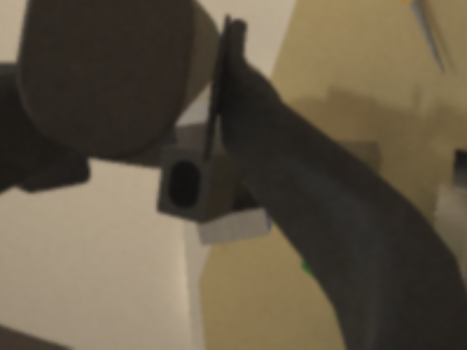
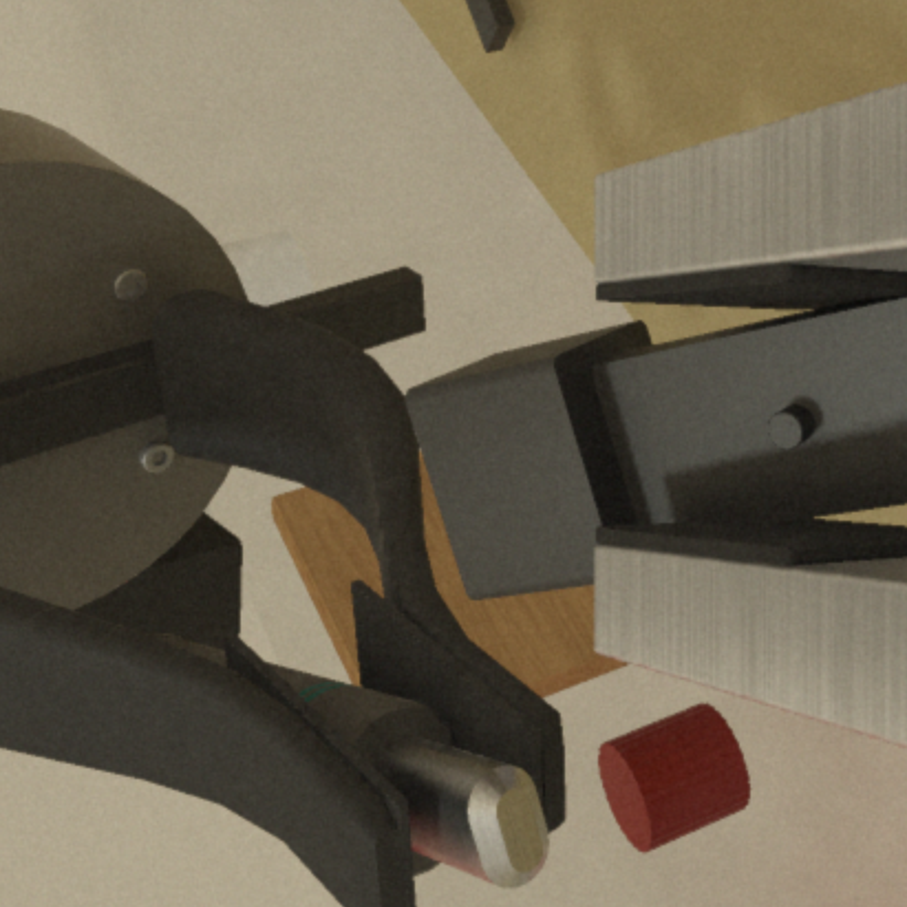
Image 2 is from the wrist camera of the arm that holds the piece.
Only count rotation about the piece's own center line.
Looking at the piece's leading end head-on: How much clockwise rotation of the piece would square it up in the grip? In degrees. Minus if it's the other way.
-16

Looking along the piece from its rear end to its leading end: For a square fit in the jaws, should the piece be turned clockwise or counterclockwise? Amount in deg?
Clockwise, 16°
